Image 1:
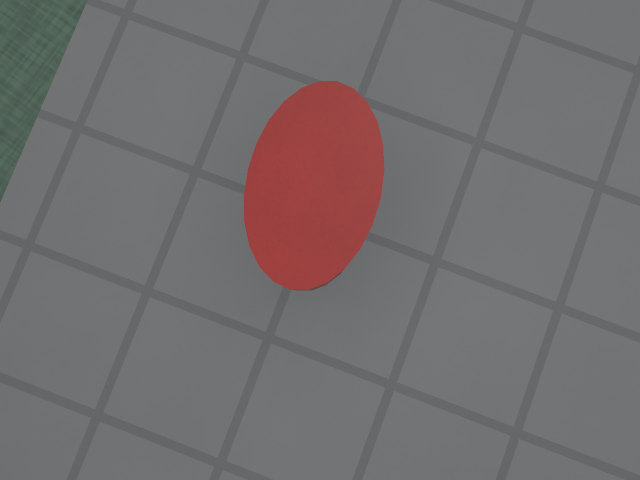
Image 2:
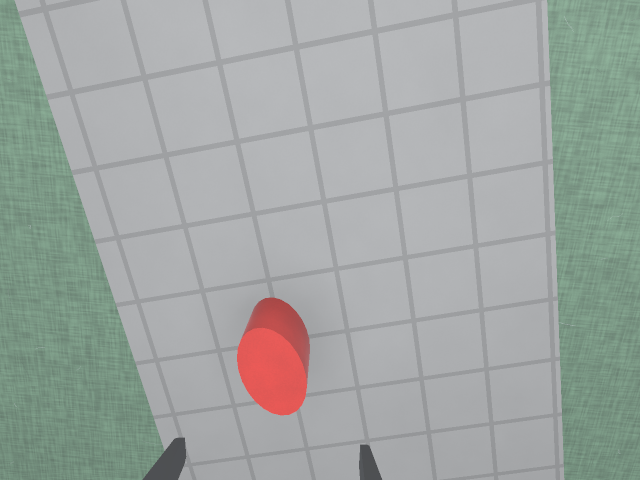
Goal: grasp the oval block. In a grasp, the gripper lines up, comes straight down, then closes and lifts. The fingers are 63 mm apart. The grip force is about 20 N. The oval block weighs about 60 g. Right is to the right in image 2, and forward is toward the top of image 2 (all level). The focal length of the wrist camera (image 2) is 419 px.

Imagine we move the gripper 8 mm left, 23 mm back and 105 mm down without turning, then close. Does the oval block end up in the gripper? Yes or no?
Yes

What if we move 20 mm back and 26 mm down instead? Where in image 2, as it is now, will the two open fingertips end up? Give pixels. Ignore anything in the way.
[209, 441] and [354, 446]
